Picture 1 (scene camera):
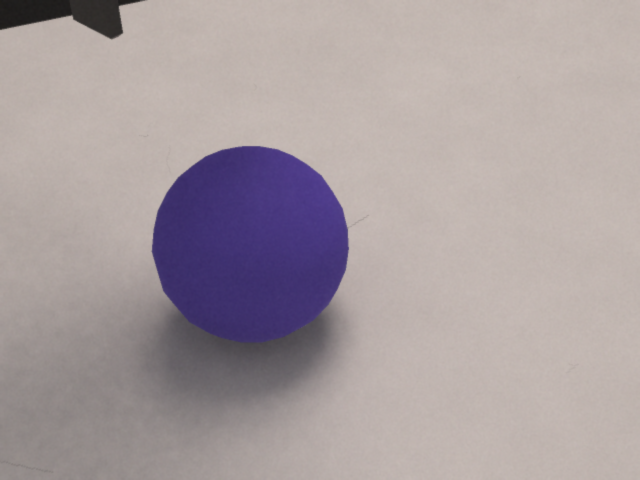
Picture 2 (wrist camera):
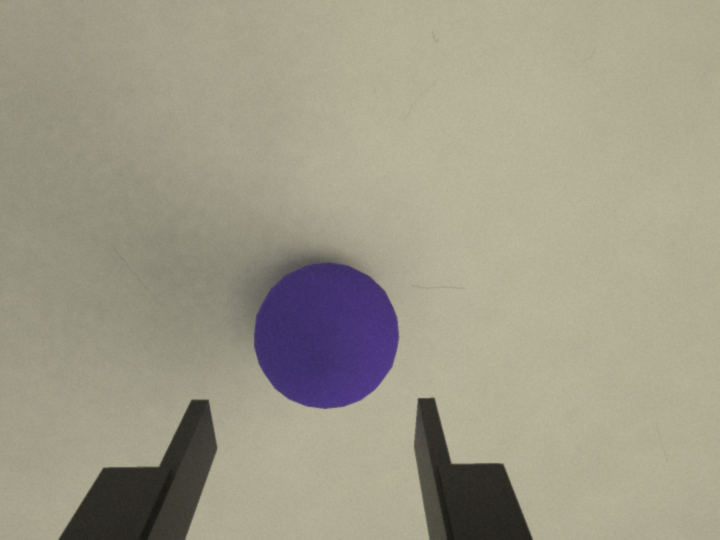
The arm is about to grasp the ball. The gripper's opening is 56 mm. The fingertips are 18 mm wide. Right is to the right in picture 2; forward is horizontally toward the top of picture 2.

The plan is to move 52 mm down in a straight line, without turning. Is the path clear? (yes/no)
yes
